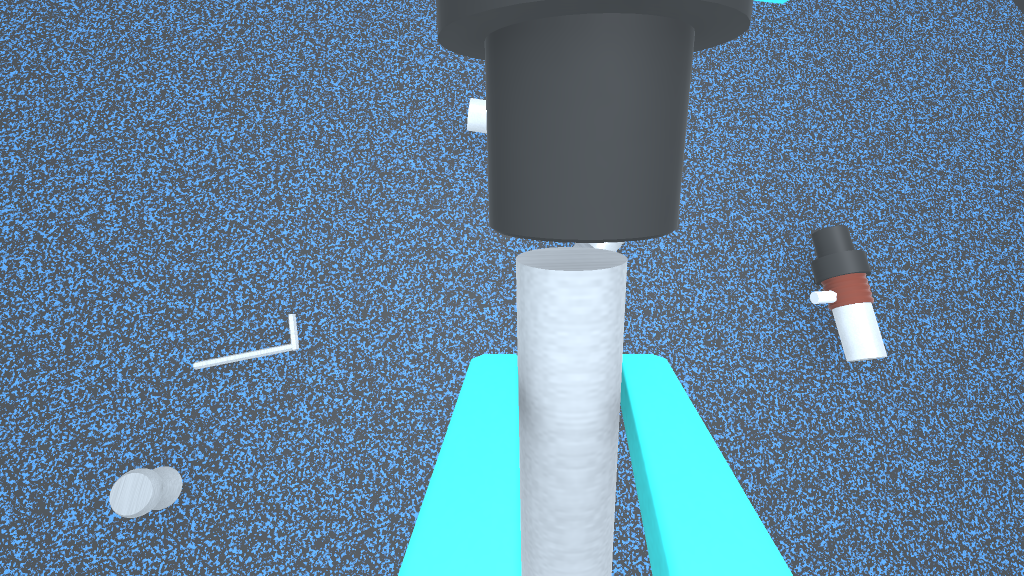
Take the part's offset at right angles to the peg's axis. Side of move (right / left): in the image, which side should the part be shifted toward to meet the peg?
Left
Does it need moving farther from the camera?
Yes.
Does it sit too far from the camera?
No.
